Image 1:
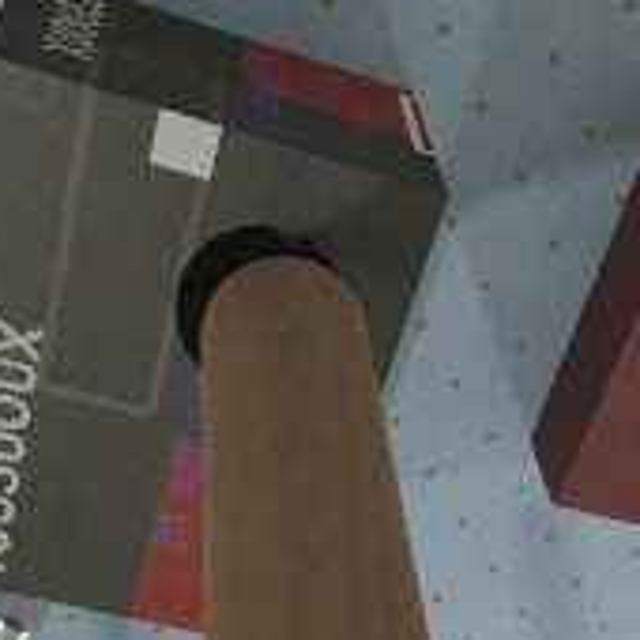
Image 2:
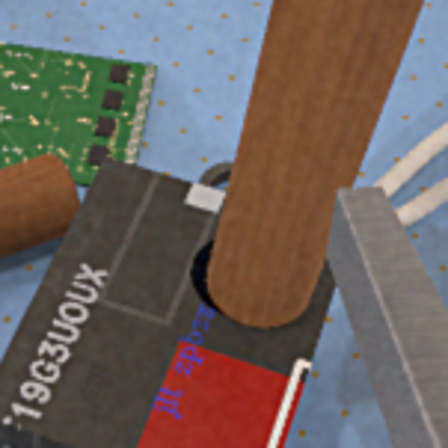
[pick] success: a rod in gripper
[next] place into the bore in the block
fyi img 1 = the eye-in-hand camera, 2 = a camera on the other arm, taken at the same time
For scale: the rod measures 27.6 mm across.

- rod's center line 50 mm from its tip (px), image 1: (300, 492)
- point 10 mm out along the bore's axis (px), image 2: (249, 253)
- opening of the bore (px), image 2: (243, 275)
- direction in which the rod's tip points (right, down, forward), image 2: [-0.03, 0.54, 0.84]
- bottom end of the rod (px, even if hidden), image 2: (258, 286)
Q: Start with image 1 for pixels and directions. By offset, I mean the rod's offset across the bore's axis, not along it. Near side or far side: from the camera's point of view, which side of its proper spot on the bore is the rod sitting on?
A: Far side
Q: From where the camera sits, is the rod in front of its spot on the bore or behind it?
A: behind
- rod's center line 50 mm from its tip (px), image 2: (295, 163)
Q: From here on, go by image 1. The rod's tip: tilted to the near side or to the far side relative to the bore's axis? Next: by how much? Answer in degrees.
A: near side, 2°
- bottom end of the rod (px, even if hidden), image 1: (283, 335)
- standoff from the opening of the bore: 0.6 mm
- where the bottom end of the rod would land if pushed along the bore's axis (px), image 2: (257, 287)
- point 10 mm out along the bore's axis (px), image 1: (262, 339)
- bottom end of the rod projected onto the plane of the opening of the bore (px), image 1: (283, 333)
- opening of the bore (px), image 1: (261, 313)
